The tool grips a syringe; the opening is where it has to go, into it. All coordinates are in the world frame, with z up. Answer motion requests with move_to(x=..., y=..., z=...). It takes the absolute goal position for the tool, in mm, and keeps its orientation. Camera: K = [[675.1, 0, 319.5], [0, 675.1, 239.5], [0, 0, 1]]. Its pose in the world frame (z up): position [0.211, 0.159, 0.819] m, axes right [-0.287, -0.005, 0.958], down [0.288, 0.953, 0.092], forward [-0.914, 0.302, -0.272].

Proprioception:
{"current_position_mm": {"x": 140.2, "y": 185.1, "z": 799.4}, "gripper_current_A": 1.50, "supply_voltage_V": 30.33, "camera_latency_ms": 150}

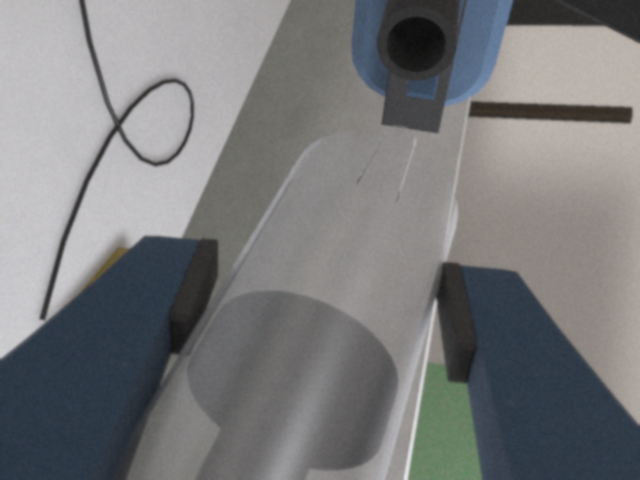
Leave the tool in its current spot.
move_to(x=140.2, y=185.1, z=799.4)
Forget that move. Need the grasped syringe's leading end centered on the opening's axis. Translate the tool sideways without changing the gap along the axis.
move_to(x=142.9, y=179.0, z=800.6)
